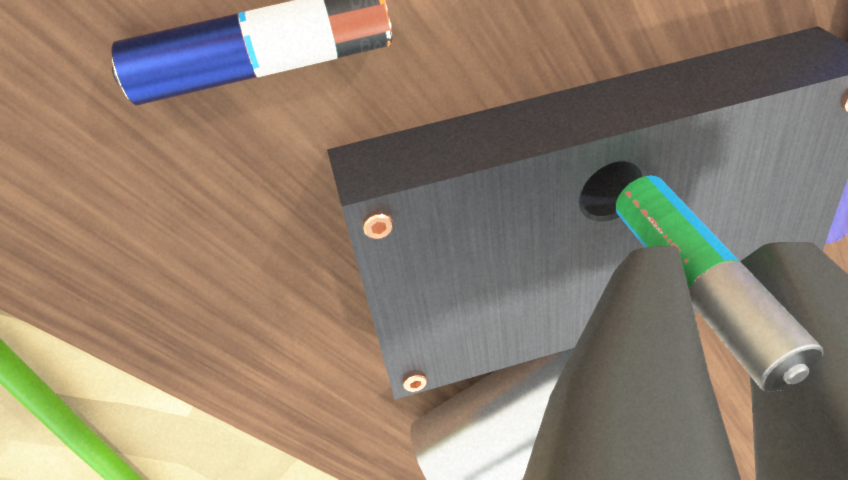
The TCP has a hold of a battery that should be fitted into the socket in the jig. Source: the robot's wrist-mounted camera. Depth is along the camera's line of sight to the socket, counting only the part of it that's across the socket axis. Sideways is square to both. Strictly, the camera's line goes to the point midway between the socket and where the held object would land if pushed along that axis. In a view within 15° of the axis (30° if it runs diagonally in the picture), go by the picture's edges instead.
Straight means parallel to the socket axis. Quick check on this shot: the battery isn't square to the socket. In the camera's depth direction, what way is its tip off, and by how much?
Toward the camera, 3°
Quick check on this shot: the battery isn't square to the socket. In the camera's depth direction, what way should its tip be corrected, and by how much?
Away from the camera, 3°
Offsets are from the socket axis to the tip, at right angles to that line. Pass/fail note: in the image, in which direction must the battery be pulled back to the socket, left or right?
Left
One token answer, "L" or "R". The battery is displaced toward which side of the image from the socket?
R
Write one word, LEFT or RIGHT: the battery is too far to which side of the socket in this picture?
RIGHT
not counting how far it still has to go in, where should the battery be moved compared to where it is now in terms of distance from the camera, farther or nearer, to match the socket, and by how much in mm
nearer, 2.6 mm
